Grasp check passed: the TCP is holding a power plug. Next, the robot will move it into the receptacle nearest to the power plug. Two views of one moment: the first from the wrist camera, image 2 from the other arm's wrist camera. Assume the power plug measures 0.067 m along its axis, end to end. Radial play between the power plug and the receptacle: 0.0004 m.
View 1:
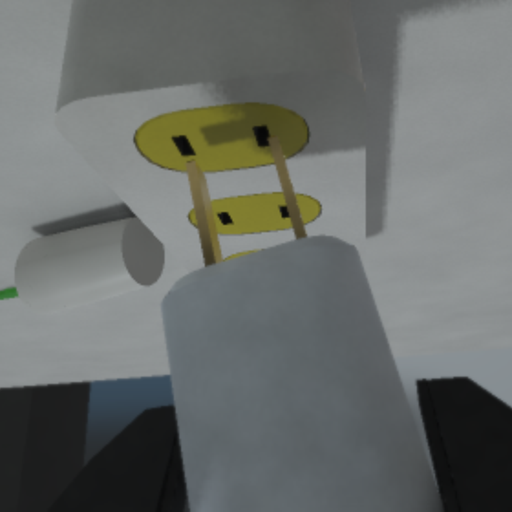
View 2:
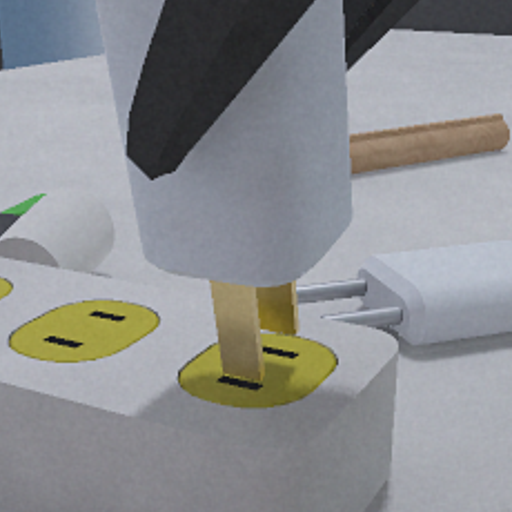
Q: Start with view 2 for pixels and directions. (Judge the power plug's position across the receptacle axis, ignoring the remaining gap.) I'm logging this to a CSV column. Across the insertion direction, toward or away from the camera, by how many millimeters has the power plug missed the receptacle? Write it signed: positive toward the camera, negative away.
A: 2.7

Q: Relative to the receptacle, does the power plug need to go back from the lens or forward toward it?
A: Back from the lens, 2.7 mm.

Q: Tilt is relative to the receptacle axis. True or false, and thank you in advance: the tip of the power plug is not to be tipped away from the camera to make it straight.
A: True

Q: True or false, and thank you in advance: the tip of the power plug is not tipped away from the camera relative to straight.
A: False

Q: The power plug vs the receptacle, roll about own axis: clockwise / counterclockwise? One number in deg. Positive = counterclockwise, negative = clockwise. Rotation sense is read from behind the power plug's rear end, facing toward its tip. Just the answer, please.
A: +1

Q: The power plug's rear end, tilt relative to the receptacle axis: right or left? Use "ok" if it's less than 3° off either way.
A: left

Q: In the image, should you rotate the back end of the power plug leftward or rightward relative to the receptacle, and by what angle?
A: Rightward, 5°

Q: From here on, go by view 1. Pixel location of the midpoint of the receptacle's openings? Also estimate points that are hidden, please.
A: (223, 141)

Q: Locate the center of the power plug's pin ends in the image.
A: (235, 156)

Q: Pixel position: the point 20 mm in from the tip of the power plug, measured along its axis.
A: (266, 285)

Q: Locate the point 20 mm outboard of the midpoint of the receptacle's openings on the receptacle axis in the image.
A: (226, 268)

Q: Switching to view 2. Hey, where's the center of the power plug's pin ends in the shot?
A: (262, 353)

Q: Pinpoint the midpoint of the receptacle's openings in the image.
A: (259, 367)

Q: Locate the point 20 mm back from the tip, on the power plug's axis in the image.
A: (249, 235)

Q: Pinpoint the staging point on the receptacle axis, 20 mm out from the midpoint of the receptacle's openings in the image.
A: (258, 245)

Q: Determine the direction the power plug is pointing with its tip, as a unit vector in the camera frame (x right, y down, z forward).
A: [0.11, 0.83, 0.55]

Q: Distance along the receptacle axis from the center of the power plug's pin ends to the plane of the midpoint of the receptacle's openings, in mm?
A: 3.7 mm

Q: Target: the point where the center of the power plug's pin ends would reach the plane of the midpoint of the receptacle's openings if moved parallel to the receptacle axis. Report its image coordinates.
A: (262, 374)

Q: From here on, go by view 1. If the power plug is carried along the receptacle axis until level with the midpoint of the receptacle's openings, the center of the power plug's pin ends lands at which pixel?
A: (234, 134)

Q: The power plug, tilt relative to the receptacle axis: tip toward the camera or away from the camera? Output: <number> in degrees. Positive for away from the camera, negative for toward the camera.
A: +1

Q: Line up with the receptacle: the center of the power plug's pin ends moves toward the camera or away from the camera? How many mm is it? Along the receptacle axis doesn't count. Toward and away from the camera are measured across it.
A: 2.1 mm away
